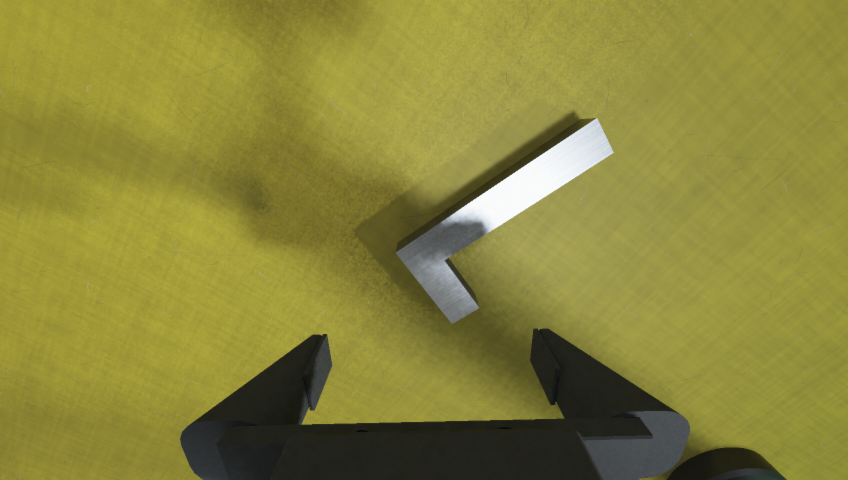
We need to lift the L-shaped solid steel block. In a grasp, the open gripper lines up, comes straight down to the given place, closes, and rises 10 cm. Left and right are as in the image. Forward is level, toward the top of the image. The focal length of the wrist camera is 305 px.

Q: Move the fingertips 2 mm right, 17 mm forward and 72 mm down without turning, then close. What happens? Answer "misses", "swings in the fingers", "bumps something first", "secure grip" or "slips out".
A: secure grip

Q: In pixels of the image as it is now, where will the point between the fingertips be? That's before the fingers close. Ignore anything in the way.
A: (430, 245)

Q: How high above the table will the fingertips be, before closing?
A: 9 mm
